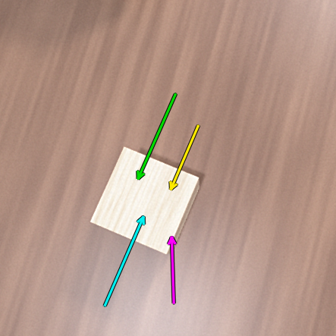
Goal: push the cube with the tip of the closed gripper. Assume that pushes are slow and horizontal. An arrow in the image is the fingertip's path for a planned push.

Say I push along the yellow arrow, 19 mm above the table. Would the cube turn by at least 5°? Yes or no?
Yes
